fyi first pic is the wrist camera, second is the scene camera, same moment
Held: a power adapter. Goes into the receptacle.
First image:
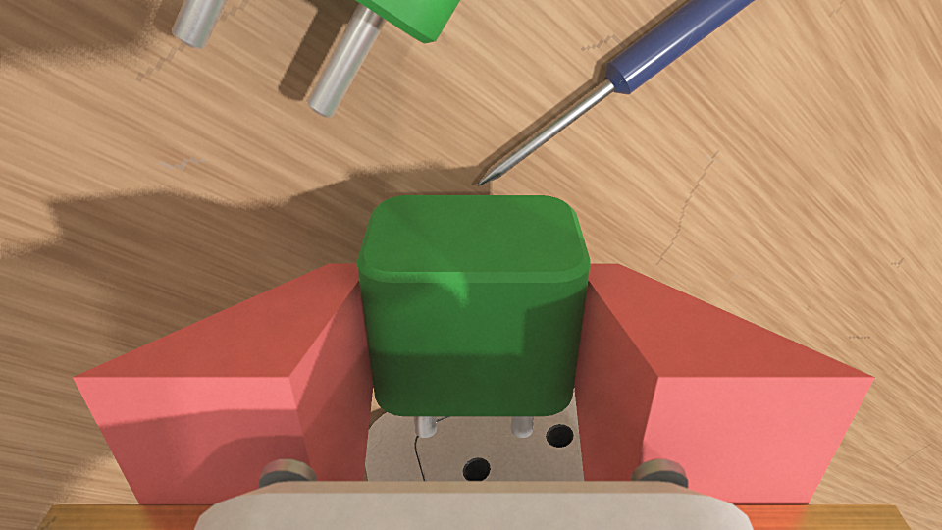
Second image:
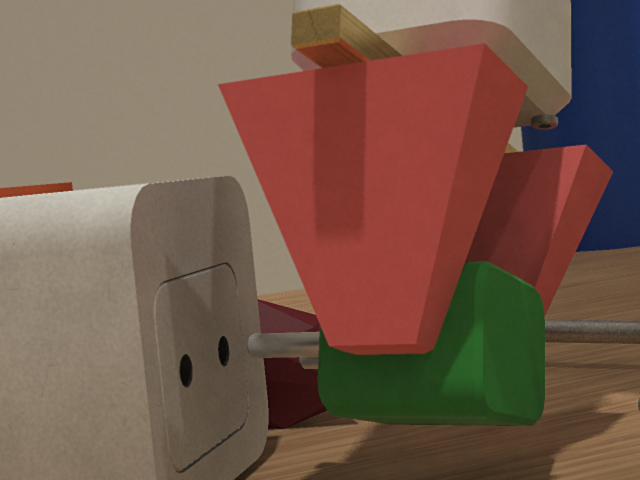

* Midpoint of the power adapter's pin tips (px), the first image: [473, 430]
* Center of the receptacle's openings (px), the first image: [518, 452]
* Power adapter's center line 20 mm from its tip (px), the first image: [473, 355]
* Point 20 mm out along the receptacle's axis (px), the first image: [501, 390]
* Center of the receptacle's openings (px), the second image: [205, 360]
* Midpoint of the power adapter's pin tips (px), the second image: [278, 352]
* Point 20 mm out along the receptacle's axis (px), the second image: [310, 355]
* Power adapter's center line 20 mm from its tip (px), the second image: [375, 349]
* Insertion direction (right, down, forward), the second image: [-0.96, 0.08, 0.27]
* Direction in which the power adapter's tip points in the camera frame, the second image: [-0.88, 0.06, 0.47]
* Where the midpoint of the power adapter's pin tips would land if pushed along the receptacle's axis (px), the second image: [220, 355]
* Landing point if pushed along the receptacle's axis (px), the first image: [485, 464]
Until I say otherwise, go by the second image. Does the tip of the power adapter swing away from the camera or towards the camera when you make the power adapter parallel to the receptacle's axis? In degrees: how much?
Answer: 12.1° towards
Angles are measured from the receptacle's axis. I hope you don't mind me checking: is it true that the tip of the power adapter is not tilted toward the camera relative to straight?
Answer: Yes
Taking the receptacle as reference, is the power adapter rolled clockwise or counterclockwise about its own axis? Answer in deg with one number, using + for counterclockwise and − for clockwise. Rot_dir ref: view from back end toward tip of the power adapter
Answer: -17.5
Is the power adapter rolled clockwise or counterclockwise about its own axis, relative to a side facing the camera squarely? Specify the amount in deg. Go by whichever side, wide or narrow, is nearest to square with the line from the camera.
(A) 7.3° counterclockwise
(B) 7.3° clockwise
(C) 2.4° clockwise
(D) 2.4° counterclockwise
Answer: B
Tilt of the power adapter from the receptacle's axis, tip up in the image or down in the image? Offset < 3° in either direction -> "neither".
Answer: neither
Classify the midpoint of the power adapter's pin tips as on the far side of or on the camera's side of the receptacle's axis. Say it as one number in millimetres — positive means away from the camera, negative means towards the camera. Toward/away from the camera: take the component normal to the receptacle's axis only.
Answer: 7.4
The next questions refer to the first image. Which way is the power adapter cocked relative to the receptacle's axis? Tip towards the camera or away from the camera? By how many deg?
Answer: 0.6° towards
